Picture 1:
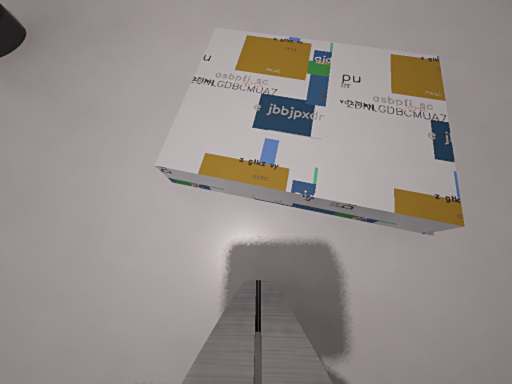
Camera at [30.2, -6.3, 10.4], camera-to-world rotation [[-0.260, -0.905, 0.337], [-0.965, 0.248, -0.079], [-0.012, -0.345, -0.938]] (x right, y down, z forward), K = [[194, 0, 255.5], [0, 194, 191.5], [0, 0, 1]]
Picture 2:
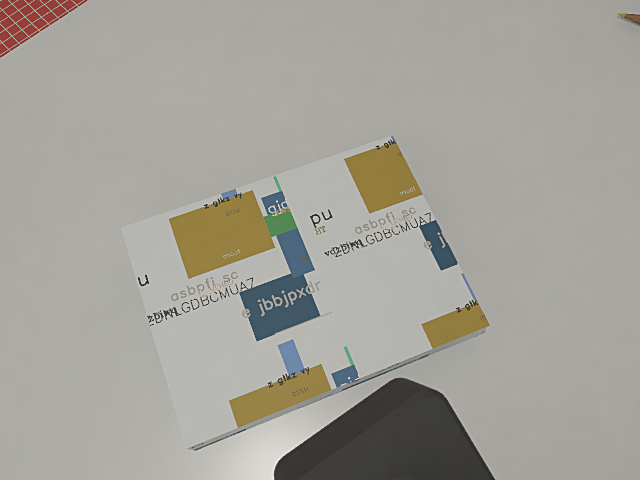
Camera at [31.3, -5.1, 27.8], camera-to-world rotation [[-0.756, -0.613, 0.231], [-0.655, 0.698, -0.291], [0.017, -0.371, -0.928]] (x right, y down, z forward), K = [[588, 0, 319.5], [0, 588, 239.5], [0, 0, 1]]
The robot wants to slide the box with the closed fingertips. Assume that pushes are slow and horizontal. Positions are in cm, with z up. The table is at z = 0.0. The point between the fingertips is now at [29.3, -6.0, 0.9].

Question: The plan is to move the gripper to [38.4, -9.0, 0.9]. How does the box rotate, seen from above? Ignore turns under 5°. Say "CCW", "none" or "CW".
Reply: CW
